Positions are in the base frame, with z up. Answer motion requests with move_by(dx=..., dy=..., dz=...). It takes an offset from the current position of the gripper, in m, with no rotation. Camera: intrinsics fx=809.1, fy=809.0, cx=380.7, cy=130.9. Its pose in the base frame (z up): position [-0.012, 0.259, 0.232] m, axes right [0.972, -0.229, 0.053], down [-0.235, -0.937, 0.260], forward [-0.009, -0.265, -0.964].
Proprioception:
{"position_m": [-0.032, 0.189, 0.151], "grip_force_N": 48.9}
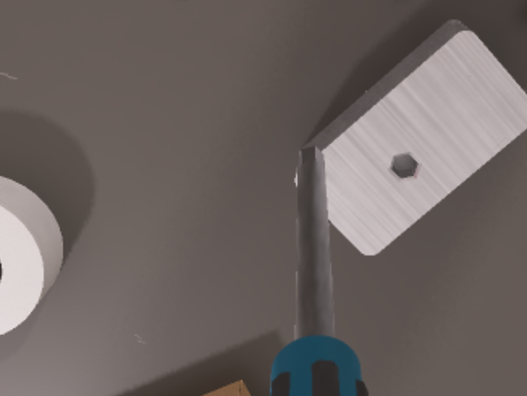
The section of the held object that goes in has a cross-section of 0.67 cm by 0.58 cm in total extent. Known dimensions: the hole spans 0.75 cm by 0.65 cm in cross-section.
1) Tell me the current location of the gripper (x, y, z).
[-0.032, 0.189, 0.151]

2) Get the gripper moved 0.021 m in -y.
move_by(dx=0.000, dy=-0.021, dz=0.000)
